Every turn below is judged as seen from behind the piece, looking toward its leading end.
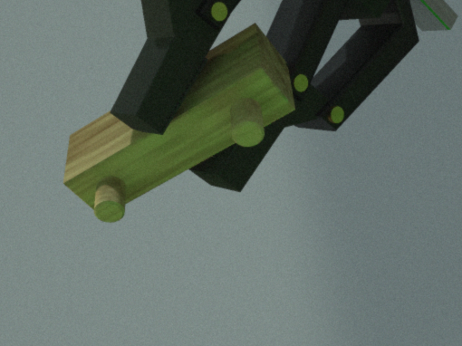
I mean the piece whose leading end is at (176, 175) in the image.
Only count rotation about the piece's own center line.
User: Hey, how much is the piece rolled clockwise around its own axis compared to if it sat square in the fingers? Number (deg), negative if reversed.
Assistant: -10
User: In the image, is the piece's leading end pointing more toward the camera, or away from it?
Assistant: toward
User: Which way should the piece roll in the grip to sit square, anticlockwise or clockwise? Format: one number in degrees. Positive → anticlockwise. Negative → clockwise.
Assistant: -10
